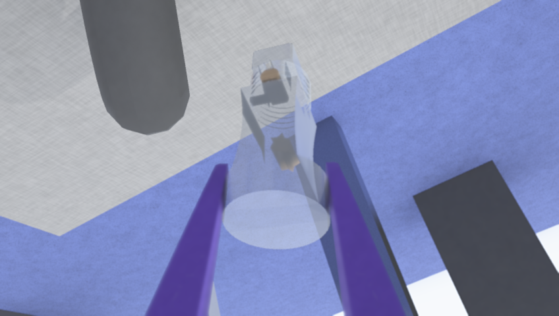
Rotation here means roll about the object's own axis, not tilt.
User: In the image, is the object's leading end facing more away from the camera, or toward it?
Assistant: Away

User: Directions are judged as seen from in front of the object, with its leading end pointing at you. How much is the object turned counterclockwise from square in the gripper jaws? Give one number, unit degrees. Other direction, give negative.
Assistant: -16.3

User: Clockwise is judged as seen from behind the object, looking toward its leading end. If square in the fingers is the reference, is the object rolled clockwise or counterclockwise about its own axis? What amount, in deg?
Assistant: Counterclockwise, 16.3°

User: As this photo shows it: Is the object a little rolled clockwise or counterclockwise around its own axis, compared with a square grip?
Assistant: Counterclockwise
